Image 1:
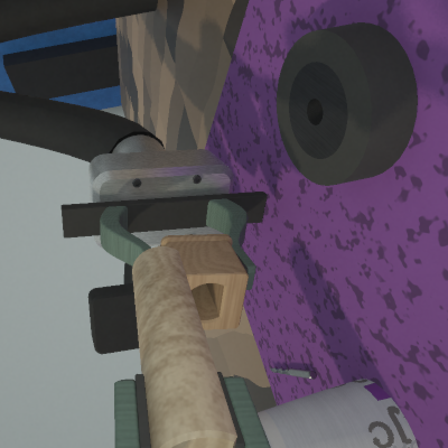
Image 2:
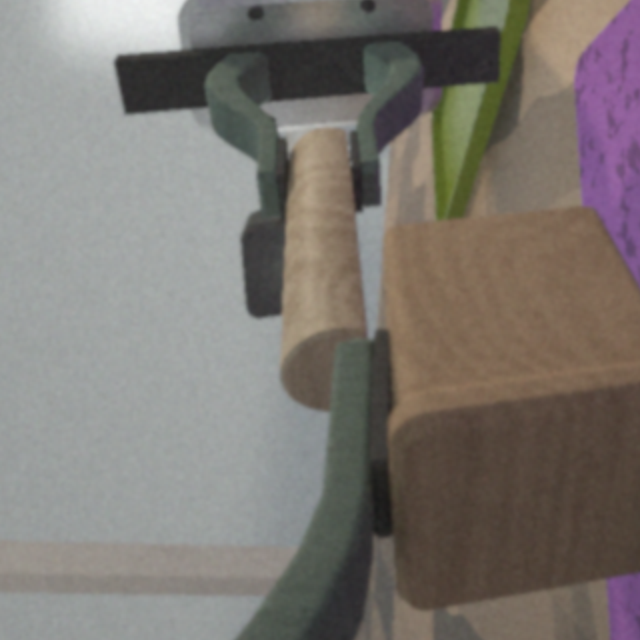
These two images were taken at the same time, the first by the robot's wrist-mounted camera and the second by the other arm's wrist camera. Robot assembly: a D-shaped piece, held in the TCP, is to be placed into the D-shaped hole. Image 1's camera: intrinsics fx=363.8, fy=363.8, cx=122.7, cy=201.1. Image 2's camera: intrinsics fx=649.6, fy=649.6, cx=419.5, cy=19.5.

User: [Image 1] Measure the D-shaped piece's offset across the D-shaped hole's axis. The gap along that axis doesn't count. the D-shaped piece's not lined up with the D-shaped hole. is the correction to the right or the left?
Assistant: to the right

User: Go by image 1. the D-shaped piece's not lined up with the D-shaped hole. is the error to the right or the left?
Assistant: to the left

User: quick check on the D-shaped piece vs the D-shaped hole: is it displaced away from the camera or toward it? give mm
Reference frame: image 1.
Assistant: toward the camera, 30.2 mm

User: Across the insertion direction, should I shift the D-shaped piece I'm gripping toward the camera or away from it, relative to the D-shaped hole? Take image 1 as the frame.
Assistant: I should shift it away from the camera.

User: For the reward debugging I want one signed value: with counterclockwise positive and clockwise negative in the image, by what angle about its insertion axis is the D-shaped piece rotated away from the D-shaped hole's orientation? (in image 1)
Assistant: -2.7°

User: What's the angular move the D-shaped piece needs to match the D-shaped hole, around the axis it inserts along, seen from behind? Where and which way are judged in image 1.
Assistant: 2.7 degrees counterclockwise

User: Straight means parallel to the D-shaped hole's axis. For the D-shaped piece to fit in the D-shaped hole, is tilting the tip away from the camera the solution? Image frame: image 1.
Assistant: No

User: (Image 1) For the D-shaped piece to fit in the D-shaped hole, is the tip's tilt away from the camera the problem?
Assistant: Yes

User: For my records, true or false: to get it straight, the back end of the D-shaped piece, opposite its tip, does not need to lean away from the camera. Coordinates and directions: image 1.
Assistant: False
